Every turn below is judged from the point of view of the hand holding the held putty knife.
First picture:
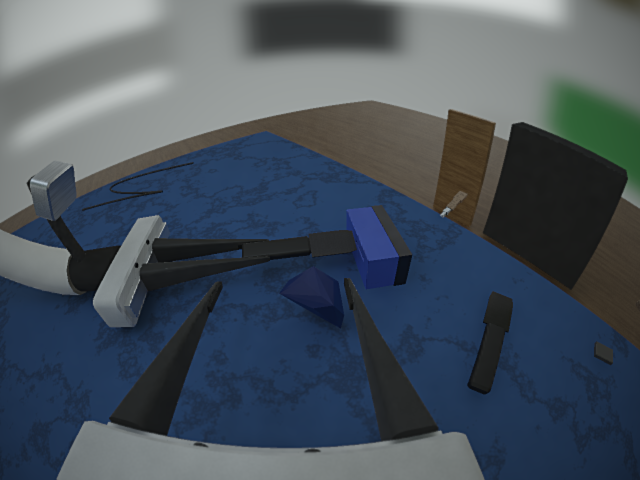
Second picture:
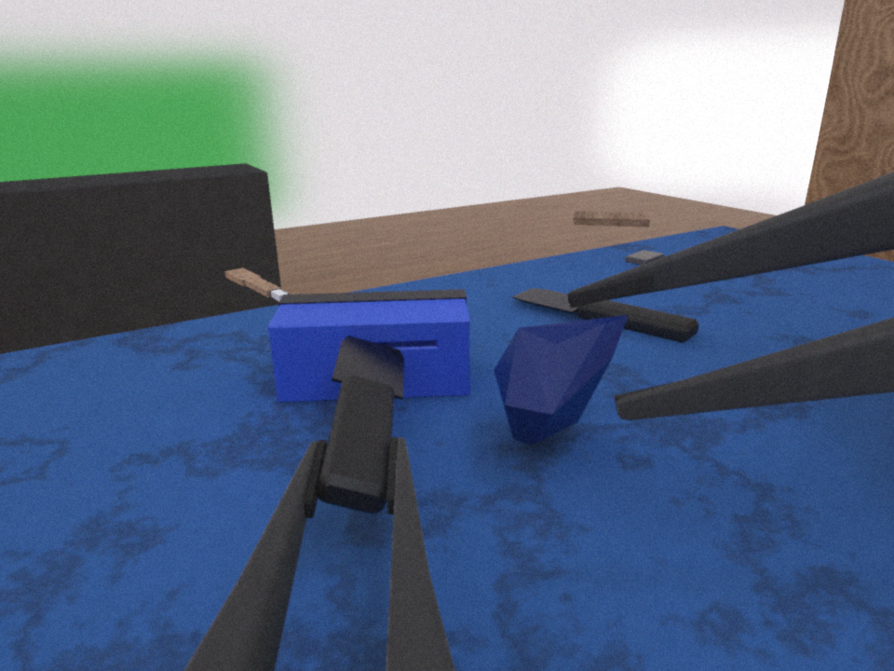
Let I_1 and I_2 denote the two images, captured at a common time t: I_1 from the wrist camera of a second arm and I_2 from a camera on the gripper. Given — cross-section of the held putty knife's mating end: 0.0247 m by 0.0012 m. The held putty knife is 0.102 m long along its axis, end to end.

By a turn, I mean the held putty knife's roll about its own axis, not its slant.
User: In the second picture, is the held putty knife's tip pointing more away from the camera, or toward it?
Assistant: away
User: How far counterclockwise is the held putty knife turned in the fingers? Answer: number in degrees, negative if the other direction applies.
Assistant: -19
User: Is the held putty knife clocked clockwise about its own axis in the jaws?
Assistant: yes
